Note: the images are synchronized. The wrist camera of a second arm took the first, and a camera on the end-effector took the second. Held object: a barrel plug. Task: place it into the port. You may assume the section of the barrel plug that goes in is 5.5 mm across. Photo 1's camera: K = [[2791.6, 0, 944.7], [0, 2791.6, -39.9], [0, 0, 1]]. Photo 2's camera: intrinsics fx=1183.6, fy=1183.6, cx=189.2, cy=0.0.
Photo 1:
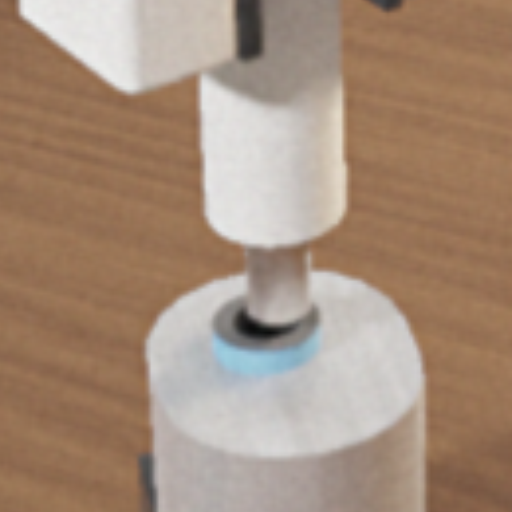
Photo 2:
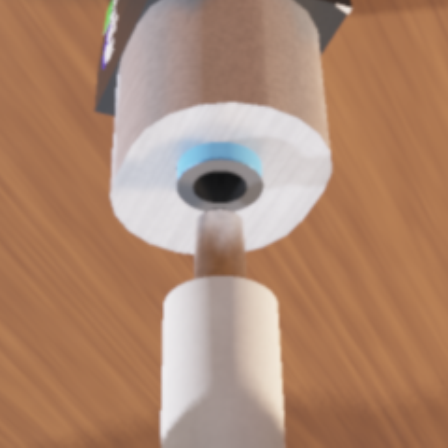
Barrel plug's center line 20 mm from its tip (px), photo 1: (272, 118)
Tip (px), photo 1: (279, 312)
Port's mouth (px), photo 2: (219, 187)
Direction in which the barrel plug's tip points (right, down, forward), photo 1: [-0.08, 0.88, 0.47]
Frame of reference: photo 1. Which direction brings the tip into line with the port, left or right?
Left
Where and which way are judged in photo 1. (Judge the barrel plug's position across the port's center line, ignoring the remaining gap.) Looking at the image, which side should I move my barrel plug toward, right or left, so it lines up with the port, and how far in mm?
Left, 1 mm
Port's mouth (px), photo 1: (266, 320)
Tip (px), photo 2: (219, 218)
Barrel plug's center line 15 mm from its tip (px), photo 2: (221, 342)
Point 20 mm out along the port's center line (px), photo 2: (223, 354)
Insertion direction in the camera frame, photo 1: [-0.08, 0.88, 0.47]
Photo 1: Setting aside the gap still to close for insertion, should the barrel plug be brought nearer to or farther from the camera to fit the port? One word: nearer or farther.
farther
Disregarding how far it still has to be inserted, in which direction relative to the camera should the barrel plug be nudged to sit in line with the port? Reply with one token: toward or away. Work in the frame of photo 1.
away
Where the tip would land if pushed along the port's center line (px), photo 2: (218, 200)
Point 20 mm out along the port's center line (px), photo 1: (259, 129)
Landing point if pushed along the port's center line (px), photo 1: (280, 334)
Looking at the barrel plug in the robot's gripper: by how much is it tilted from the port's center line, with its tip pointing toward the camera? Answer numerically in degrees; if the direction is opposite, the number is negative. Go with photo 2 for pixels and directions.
0
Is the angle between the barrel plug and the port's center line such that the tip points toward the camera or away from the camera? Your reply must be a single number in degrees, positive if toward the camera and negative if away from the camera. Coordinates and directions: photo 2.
0
